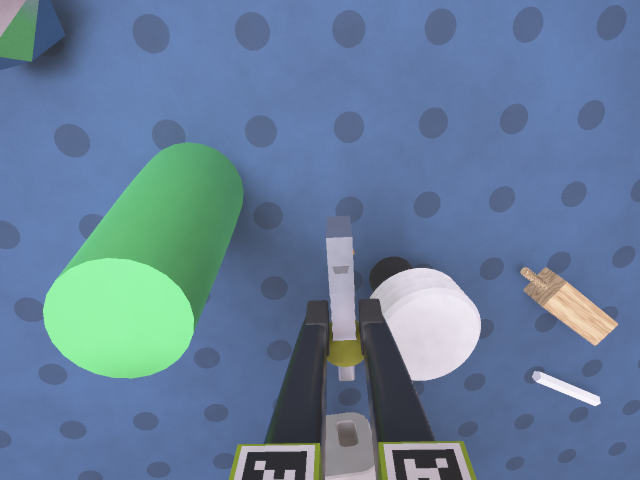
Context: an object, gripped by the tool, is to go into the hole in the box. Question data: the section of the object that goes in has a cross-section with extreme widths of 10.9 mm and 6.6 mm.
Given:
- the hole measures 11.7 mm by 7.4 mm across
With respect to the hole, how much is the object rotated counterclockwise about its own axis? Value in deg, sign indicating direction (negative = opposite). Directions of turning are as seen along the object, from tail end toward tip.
-8
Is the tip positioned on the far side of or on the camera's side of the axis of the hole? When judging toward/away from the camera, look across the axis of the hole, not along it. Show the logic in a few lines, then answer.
Tip at (346, 371), hole at (347, 432)
Gap along the axis ≈ 29.1 mm
Pushed straight in, it lands at (348, 428)
Its miss has a component of 4.3 px away from the camera
Scale that way ≈ 2.03 px/mm
Offset = 4.3 / 2.03 = 2.1 mm
So: far side
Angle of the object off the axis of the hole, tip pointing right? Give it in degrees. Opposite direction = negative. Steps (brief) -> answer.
Tip at (346, 371)
50 mm back along its center line: (340, 250)
If it were straight, that would be at (341, 251)
The difference has a component of 1.5 px left
At about 3.02 px/mm, that's 1.5 / 3.02 = 0.5 mm
Its tail end leans asin(0.5 / 50) = 1° that way, so its tip points right
So: 1
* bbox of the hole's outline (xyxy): [336, 420, 357, 445]
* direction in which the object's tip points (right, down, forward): [0.07, 0.93, 0.37]
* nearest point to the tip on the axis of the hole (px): (344, 375)
